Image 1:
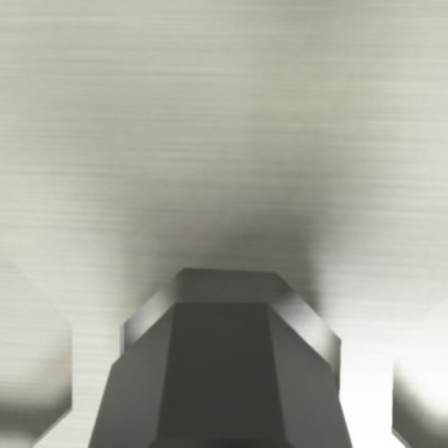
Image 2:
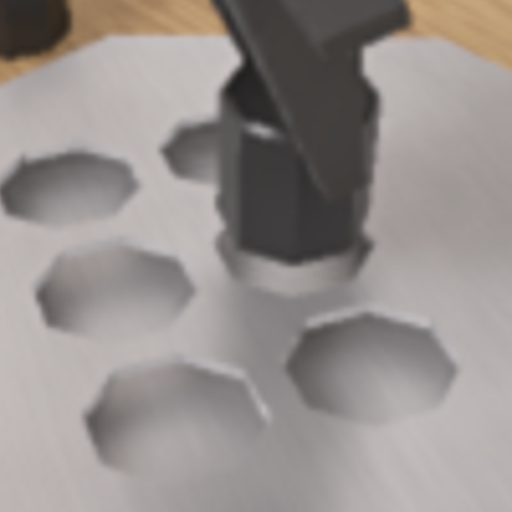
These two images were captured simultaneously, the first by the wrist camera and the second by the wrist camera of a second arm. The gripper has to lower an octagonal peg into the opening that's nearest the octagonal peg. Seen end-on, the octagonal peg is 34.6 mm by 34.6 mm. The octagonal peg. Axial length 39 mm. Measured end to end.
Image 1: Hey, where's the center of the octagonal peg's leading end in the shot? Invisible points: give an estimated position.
(220, 404)
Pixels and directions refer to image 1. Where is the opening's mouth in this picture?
(228, 377)
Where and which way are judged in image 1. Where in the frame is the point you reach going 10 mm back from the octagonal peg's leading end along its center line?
(220, 440)
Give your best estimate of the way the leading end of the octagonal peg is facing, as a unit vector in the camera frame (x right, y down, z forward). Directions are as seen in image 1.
[0.00, -0.08, 1.00]
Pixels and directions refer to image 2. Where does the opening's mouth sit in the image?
(293, 243)
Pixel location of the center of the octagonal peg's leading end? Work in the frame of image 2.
(292, 216)
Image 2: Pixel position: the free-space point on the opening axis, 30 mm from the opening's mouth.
(294, 143)
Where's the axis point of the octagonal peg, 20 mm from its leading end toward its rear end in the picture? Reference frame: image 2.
(296, 154)
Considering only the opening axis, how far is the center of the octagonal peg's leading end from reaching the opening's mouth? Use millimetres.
8.1 mm
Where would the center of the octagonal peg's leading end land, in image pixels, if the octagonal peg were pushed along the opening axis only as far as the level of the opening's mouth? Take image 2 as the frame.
(292, 242)
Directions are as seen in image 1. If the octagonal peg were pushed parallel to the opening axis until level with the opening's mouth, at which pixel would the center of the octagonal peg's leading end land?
(226, 378)
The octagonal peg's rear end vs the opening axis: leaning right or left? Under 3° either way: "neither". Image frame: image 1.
Right
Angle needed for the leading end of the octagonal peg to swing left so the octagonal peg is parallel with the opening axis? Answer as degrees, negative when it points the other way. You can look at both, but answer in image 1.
-6
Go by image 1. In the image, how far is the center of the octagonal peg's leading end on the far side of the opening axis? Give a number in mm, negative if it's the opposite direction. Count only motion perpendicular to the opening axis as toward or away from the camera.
+0.3
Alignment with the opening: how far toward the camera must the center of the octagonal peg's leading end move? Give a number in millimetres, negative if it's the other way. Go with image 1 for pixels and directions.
+0.3
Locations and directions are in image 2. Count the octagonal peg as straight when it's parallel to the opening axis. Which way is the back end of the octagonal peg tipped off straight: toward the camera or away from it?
The back end is tipped toward the camera.
